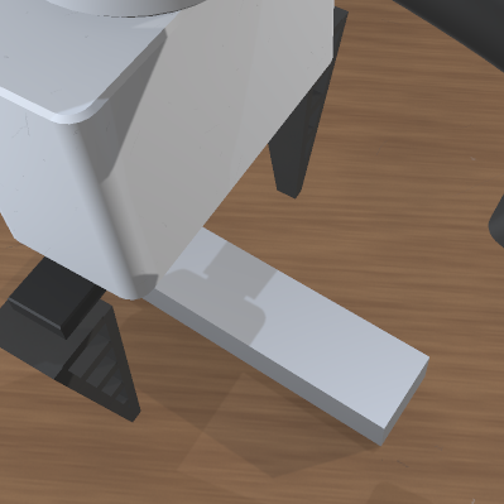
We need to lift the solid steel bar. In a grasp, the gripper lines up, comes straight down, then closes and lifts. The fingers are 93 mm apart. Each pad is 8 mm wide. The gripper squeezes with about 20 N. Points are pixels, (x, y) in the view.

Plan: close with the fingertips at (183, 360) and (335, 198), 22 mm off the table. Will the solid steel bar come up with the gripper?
No.
